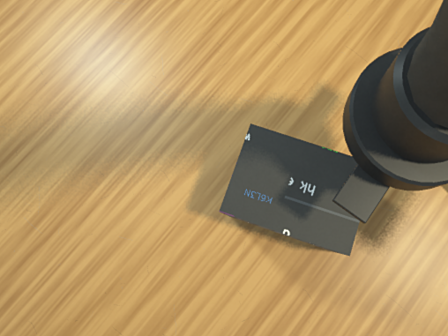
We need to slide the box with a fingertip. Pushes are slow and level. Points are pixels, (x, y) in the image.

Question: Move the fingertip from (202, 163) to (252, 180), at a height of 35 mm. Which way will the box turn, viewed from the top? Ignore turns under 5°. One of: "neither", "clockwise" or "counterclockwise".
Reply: neither
